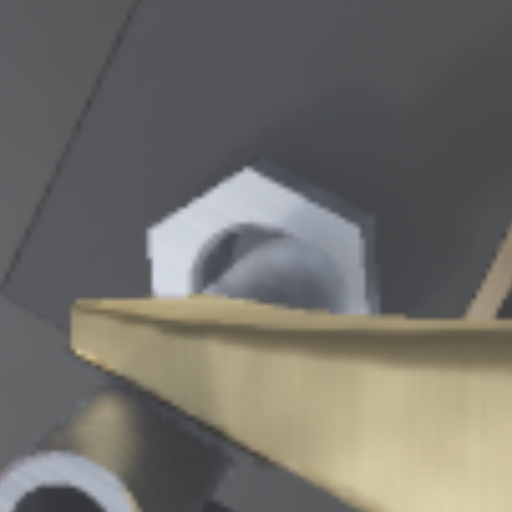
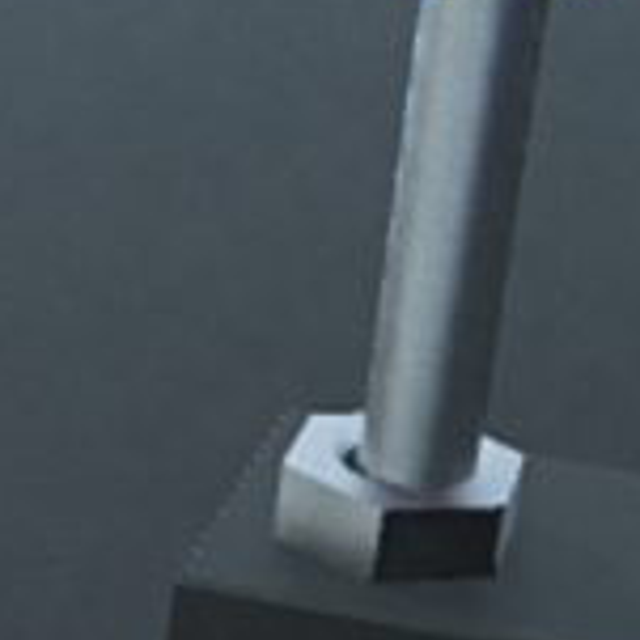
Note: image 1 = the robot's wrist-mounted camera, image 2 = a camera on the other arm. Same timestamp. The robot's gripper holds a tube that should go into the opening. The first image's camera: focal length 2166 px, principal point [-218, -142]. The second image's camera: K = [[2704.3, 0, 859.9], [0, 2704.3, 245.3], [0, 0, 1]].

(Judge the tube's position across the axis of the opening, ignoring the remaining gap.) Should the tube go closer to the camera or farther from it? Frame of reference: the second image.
Farther
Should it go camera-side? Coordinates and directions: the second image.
No.
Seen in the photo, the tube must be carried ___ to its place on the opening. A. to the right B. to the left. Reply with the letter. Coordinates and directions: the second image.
B
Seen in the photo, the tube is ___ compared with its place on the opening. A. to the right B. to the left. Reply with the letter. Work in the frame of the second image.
A
